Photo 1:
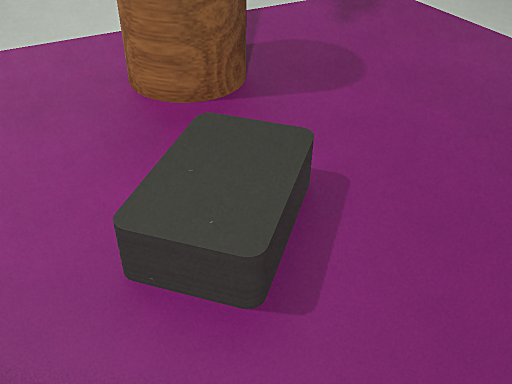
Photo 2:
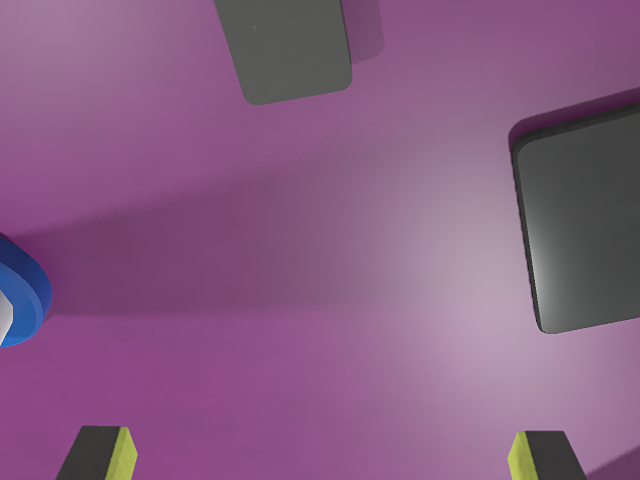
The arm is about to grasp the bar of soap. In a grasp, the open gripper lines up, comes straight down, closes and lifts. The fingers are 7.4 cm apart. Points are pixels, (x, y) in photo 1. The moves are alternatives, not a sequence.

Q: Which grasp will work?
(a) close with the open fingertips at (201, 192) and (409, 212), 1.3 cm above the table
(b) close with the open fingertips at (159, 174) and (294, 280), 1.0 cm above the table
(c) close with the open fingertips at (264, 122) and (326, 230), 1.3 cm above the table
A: (b)
